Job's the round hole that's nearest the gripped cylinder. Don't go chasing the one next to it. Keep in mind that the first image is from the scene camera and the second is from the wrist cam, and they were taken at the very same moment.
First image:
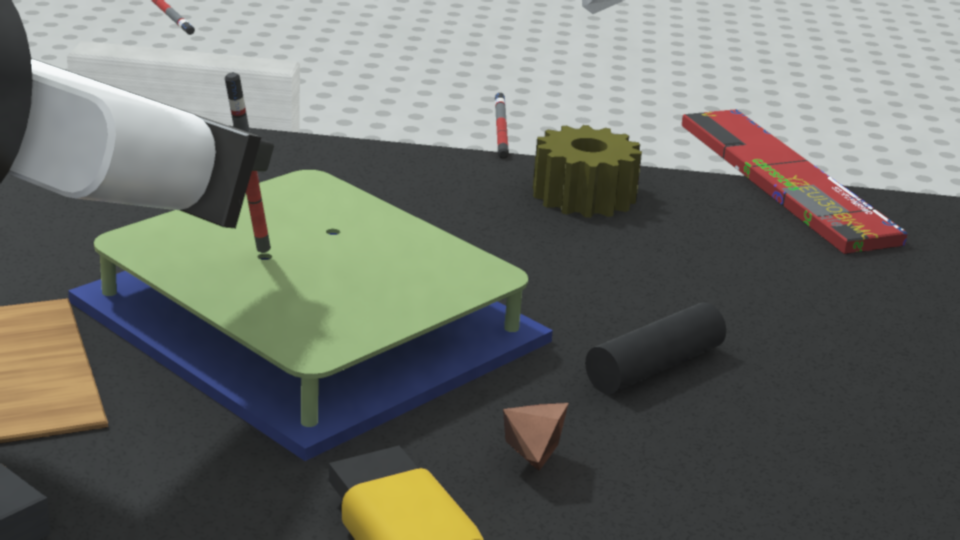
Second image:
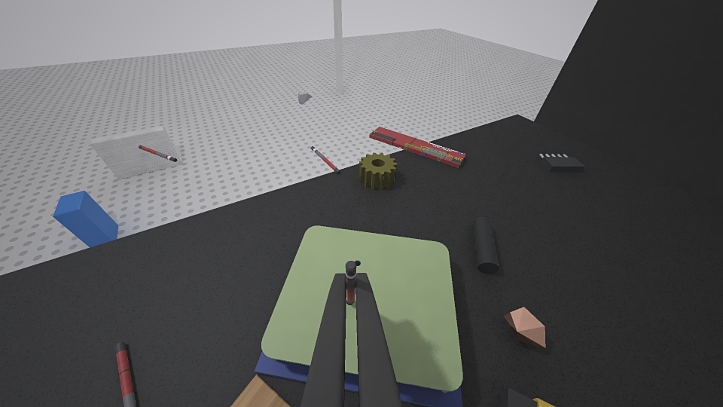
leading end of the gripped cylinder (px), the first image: (264, 250)
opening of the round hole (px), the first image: (264, 256)
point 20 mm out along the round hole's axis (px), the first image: (264, 201)
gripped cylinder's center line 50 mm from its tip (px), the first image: (240, 121)
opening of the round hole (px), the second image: (350, 301)
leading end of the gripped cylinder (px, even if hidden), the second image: (350, 301)
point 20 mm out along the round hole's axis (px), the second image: (349, 286)
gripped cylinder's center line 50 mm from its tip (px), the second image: (350, 277)
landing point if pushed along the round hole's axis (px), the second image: (350, 303)
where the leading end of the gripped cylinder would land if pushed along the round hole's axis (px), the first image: (264, 258)
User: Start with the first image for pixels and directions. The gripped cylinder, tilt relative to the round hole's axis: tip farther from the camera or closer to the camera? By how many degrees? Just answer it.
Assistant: farther, 10 deg
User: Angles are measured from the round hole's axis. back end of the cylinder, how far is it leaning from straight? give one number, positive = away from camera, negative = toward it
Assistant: -10°
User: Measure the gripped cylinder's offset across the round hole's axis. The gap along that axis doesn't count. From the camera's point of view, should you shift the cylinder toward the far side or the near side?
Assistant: The far side
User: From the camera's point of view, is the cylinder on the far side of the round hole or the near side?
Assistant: The near side
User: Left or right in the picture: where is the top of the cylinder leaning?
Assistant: Left
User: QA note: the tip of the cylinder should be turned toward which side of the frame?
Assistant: Left
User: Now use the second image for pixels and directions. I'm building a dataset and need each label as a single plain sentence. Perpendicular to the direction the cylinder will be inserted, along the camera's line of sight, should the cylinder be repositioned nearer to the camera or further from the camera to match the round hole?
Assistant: It should be repositioned further from the camera.
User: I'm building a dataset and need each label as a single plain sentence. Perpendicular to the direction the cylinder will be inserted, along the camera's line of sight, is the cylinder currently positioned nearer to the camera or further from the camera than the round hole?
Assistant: It is positioned nearer to the camera.
